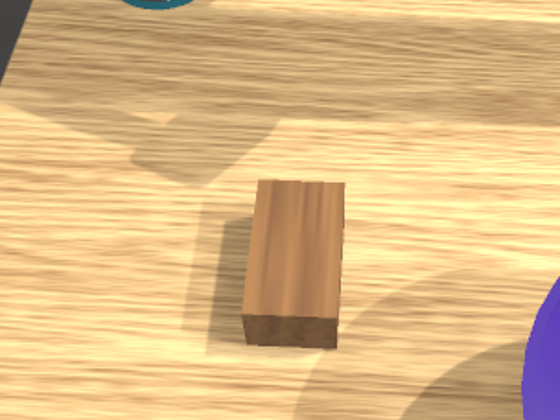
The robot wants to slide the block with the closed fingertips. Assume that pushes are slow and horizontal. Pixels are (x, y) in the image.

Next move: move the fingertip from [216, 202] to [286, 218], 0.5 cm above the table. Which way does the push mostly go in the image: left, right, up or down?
right

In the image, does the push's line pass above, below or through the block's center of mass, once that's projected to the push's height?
Above it

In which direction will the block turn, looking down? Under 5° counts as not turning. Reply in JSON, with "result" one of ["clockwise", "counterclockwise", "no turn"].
{"result": "clockwise"}
